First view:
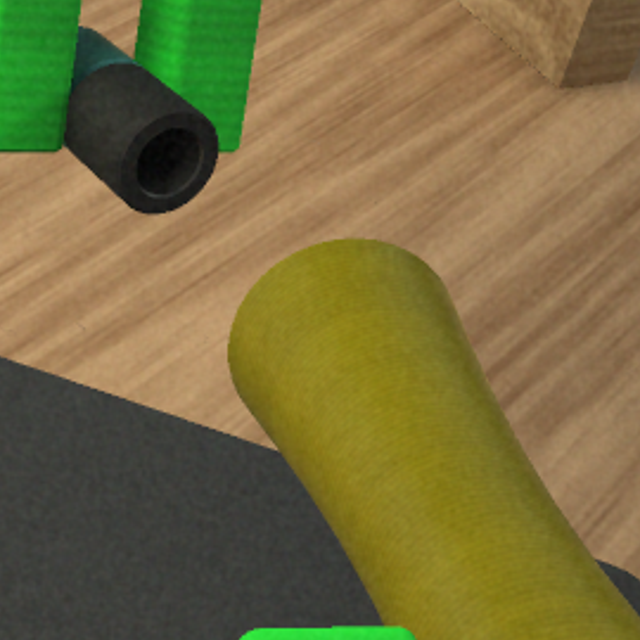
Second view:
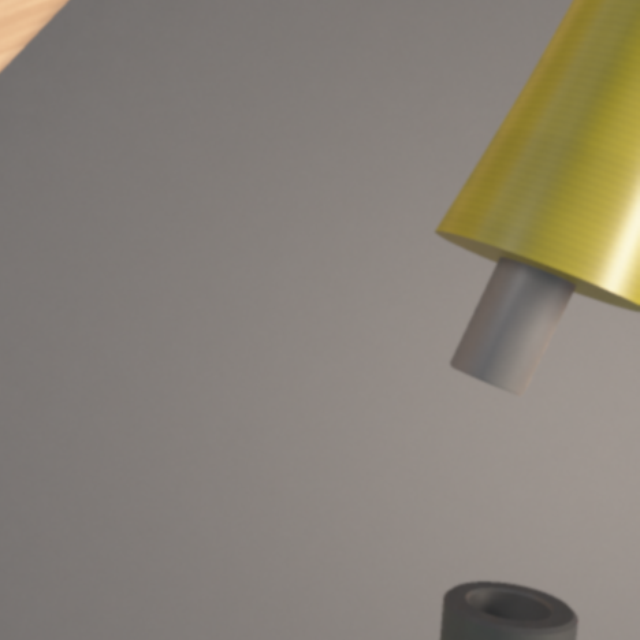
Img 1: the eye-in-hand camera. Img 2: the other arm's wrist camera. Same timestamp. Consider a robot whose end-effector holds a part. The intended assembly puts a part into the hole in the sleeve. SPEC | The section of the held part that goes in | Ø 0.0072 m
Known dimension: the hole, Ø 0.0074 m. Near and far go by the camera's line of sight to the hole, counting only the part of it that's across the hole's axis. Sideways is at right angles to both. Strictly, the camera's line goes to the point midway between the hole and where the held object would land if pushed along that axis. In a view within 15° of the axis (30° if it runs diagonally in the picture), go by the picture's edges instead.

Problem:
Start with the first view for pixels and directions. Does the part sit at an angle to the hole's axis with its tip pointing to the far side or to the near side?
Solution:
Far side
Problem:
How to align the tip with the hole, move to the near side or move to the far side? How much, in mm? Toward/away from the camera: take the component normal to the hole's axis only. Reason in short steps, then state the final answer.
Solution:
The first view: tip at (309,286), hole at (169,163)
The second view: tip at (485,380), hole at (509,603)
Let g be the gap along the axis, d the offset away from the first view's camera, and s the offset downward in the first view
s ≈ 0.2 mm
In the first view it looks 17.1 mm out along the axis: 0.66 g + 0.75 d = 17.1
In the second view it looks 20.3 mm out along the axis: 0.93 g + 0.05 d + 0.35 s = 20.3
Solving: g = 21.5 mm, d = 3.8 mm
=> Near side, 3.8 mm
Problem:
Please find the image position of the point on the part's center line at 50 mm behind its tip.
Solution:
(507,628)
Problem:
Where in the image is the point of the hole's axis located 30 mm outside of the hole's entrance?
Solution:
(343,311)
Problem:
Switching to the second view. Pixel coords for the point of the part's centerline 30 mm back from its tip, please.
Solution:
(630,79)
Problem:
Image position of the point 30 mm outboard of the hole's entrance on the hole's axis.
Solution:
(537,294)
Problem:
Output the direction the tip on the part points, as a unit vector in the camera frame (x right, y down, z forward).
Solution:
[-0.37, 0.91, 0.17]
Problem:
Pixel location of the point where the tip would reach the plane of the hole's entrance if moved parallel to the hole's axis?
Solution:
(467,593)
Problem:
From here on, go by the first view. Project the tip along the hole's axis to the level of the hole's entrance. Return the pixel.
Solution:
(190,184)
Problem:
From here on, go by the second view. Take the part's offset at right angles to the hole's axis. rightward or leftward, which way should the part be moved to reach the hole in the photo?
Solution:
rightward
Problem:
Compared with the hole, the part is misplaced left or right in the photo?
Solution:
Left
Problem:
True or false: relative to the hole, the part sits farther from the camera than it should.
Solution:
True
